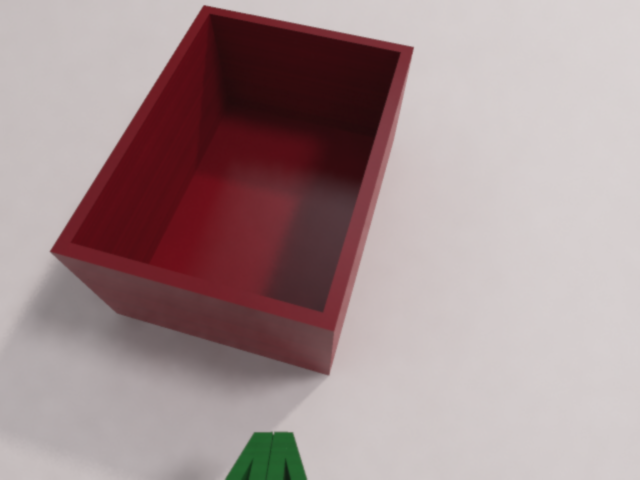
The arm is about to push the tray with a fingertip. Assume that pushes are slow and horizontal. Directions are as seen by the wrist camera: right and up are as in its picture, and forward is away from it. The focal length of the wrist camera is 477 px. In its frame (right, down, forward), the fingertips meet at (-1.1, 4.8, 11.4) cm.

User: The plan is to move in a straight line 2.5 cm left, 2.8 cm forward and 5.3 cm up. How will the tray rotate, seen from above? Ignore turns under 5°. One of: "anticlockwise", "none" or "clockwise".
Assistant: clockwise
